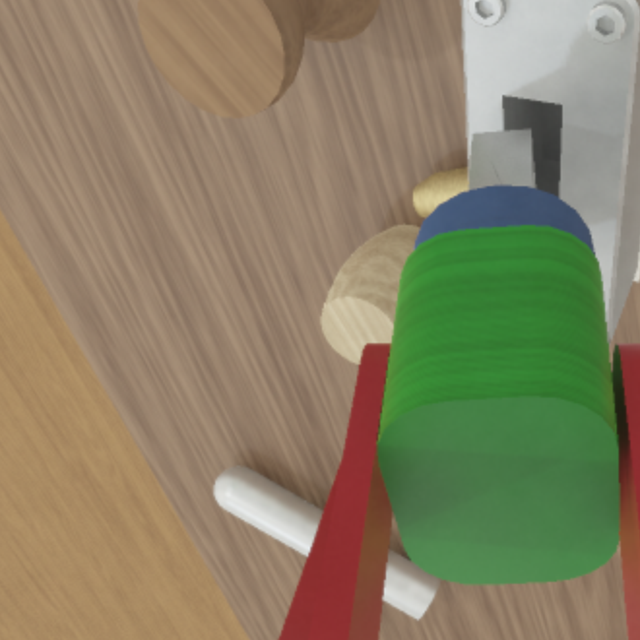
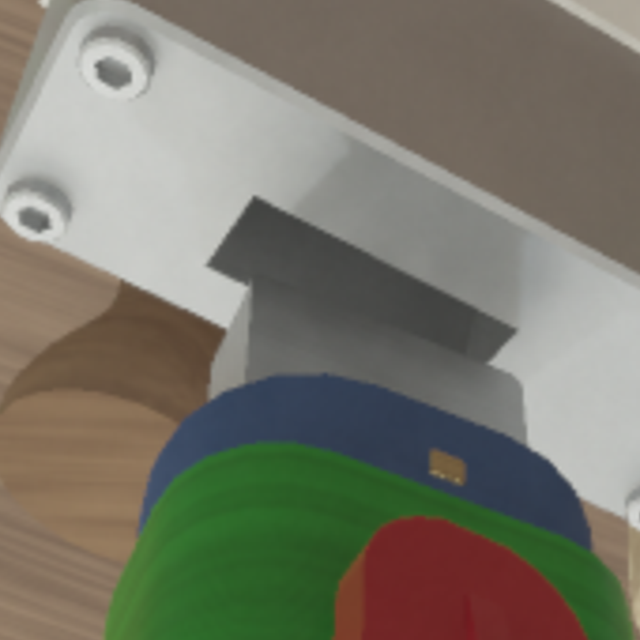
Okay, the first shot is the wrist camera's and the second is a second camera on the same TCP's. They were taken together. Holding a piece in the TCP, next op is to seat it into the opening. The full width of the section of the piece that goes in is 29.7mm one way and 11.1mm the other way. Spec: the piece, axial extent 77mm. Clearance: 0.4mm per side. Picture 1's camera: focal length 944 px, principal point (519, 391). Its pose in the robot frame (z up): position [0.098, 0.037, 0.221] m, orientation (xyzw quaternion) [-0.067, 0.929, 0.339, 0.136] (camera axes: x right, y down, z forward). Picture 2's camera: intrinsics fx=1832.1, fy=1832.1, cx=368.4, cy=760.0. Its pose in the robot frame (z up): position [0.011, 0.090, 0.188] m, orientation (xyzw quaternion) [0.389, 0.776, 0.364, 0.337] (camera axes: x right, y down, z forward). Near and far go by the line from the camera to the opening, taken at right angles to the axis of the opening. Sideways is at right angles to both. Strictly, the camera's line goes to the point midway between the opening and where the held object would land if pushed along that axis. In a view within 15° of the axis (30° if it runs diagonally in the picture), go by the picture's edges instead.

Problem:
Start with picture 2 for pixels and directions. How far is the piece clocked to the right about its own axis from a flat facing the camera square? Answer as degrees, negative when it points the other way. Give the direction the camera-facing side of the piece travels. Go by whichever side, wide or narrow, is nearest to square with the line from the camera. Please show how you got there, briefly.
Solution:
Across its tip, its midline runs from (239, 315) to (489, 412)
Square to the camera, that would run from (230, 365) to (505, 365)
So it's rolled about 25° to the right
So: 25

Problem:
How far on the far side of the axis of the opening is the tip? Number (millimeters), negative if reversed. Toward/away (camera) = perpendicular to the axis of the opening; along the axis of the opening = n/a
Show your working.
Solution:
Picture 2: tip at (367, 365), opening at (362, 298)
Picture 1: tip at (508, 193), opening at (531, 169)
Let g be the gap along the axis, d the offset away from picture 2's camera, and s the offset to the right in picture 2
s ≈ 1.8 mm
In picture 2 it looks 6.4 mm out along the axis: 0.74 g + 0.67 d = 6.4
In picture 1 it looks -1.7 mm across the axis (right is positive): -0.71 d + 0.7 s = -1.7
Solving: g = 4.9 mm, d = 4.2 mm
So: 4.2

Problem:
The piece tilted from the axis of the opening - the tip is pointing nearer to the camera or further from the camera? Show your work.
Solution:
If it were straight, the piece would be seen about 50° from end-on
It's seen about 34° from end-on
Its tail end leans 50 - 34 = 16° nearer to the camera, so its tip points further from the camera
So: further

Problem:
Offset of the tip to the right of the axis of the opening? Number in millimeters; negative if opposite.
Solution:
1.8

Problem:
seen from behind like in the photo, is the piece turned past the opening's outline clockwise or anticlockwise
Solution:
anticlockwise

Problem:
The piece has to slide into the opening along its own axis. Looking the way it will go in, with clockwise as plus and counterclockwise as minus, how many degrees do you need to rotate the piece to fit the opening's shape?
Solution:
+5°

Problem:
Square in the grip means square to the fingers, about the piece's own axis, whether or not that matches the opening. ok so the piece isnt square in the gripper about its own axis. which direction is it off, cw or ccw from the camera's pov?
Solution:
ccw

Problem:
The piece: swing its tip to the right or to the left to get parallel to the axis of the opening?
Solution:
right

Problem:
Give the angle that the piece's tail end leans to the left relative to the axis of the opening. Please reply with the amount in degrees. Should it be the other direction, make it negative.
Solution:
-6

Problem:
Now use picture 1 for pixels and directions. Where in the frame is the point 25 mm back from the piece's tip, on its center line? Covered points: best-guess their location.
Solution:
(507, 272)

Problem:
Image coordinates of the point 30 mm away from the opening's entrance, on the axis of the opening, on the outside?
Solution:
(483, 257)

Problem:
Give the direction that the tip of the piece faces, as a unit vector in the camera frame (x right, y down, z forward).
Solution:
[0.00, -0.72, 0.69]

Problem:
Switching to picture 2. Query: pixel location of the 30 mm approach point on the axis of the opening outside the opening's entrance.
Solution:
(313, 536)

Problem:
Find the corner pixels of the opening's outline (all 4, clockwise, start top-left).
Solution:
(253, 194), (519, 330), (460, 391), (204, 266)

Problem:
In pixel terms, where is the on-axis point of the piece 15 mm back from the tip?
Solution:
(367, 453)

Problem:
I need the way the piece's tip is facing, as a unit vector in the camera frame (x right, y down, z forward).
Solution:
[0.00, -0.72, 0.69]

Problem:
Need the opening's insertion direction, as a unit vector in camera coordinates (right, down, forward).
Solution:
[0.15, -0.87, 0.47]

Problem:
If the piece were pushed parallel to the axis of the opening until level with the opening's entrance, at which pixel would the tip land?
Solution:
(374, 329)

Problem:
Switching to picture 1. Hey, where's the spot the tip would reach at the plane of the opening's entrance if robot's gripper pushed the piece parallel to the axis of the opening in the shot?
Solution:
(516, 180)
